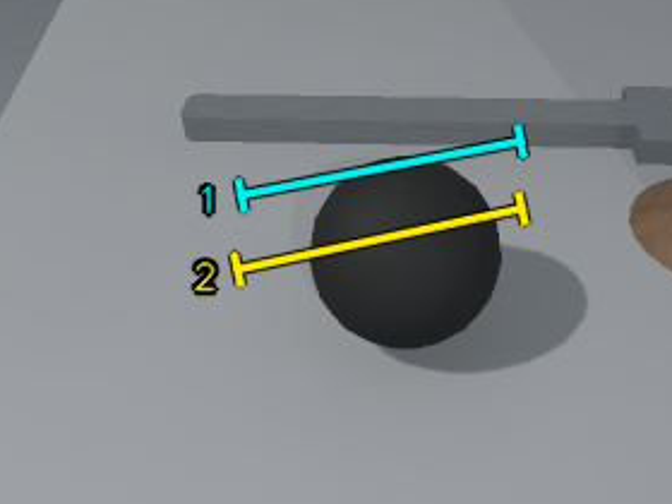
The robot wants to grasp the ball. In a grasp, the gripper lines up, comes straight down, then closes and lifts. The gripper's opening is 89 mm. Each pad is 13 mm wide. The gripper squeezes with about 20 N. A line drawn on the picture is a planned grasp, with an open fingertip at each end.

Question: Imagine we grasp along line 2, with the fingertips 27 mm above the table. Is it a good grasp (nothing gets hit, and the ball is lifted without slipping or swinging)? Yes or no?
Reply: Yes
